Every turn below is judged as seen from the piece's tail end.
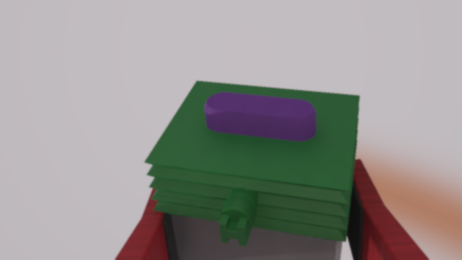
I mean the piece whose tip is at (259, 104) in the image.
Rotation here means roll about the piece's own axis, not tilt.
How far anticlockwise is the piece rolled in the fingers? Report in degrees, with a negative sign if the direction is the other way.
15
